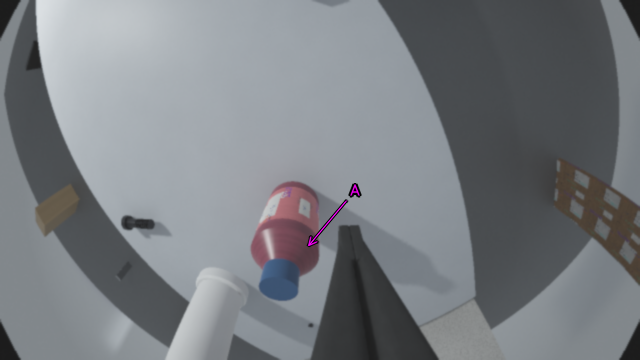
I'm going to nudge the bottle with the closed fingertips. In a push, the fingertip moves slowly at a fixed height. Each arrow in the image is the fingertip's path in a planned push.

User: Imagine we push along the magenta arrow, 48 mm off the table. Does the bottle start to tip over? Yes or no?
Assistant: No
